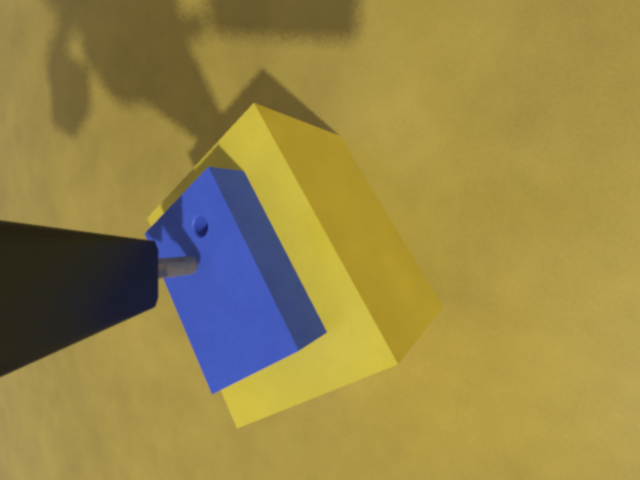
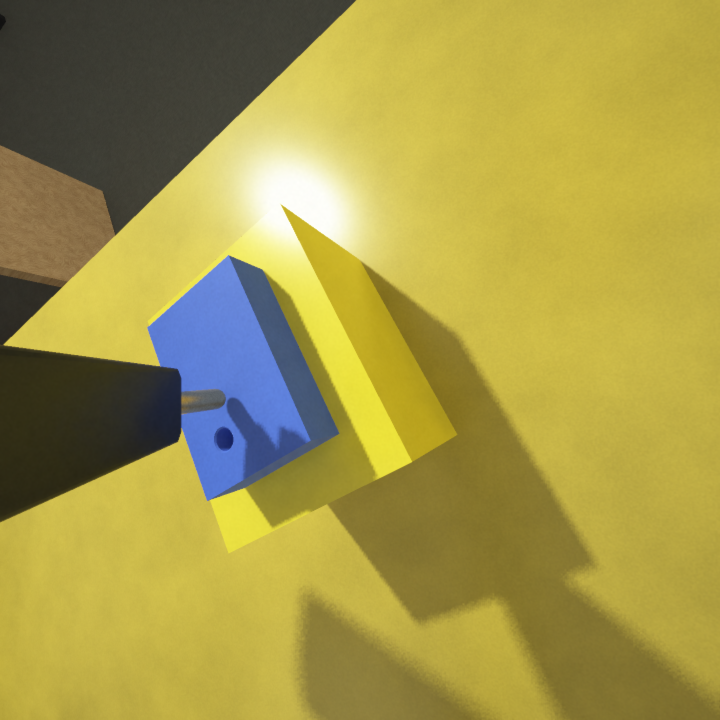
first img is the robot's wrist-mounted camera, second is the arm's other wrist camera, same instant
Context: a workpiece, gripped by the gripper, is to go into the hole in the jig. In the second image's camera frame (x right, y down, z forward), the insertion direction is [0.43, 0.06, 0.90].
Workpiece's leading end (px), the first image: (195, 264)
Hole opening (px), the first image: (199, 226)
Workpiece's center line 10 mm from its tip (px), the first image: (164, 267)
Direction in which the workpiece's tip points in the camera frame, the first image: [0.47, 0.00, 0.88]
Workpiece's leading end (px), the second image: (222, 398)
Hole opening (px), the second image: (223, 439)
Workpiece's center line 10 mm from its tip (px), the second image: (188, 402)
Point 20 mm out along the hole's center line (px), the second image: (151, 451)
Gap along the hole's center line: 2 mm
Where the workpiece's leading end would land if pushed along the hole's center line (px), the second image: (227, 397)
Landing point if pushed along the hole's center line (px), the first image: (200, 263)

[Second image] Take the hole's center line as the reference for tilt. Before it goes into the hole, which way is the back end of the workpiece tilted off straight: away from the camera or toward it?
The back end is tilted 3° away from the camera.

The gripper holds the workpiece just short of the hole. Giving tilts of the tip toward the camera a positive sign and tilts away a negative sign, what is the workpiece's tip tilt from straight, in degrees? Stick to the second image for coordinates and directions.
+3°

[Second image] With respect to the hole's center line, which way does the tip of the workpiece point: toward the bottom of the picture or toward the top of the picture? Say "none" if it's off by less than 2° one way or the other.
Up

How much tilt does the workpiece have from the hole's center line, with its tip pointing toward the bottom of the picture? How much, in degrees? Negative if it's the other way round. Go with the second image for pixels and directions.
-3

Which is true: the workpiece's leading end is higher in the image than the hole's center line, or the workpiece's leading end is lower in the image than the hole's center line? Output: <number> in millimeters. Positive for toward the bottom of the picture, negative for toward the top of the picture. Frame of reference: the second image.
-10

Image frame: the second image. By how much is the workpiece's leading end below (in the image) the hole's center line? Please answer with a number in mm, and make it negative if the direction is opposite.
-10

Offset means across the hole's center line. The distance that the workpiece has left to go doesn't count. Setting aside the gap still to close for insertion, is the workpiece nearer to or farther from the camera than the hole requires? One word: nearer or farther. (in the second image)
nearer

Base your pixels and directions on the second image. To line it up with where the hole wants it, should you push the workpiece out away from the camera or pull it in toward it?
Push out
